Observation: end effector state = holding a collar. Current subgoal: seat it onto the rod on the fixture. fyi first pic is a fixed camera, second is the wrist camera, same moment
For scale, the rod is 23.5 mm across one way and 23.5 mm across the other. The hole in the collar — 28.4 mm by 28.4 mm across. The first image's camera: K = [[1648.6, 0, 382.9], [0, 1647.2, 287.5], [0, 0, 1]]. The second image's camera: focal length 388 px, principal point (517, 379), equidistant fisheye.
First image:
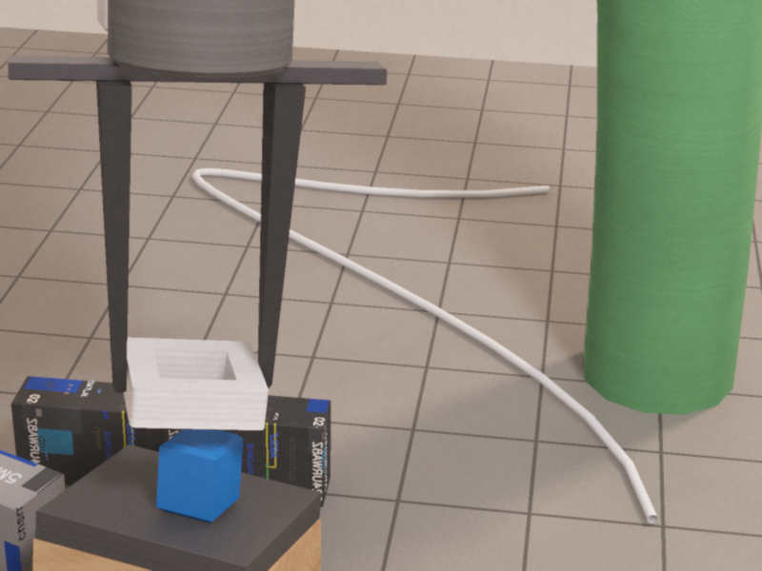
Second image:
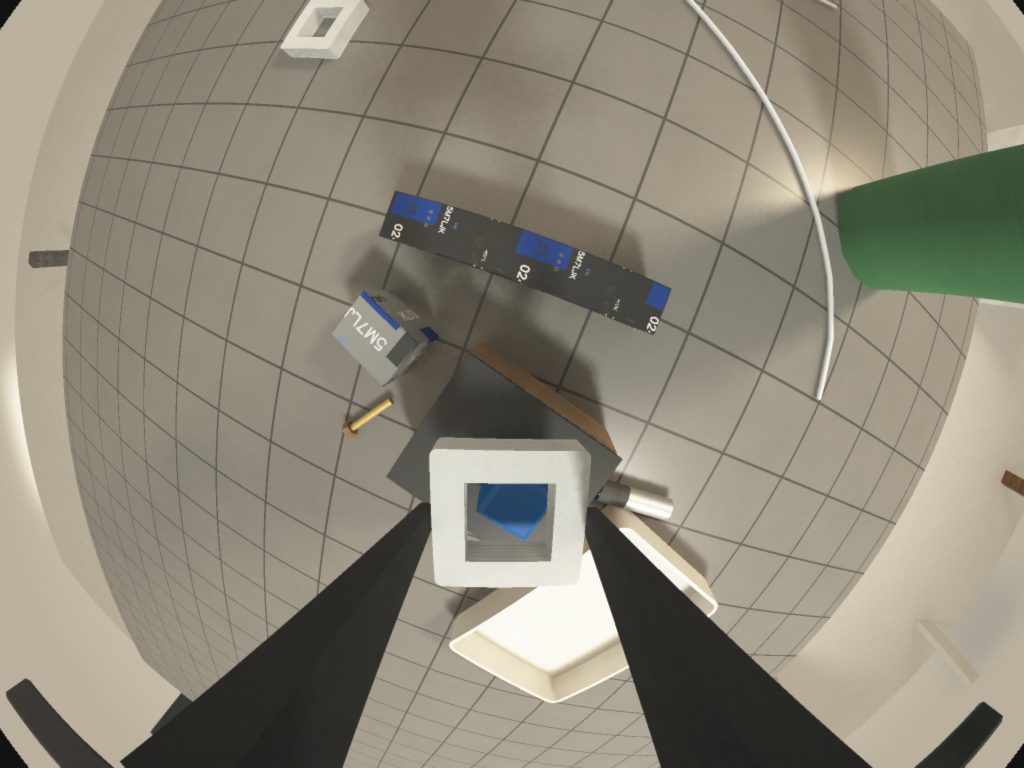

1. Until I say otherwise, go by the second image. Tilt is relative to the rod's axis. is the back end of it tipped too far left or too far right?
right

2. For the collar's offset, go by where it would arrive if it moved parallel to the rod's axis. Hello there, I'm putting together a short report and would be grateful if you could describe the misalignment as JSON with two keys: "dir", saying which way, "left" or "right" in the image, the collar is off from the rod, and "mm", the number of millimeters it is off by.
{"dir": "left", "mm": 3.8}

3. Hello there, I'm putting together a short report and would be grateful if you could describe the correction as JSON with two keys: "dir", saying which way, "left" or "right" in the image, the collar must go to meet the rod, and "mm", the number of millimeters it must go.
{"dir": "right", "mm": 3.8}

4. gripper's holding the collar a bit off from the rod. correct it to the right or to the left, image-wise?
to the right

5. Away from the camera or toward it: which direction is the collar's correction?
Away from the camera.

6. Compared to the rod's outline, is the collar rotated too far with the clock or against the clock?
against
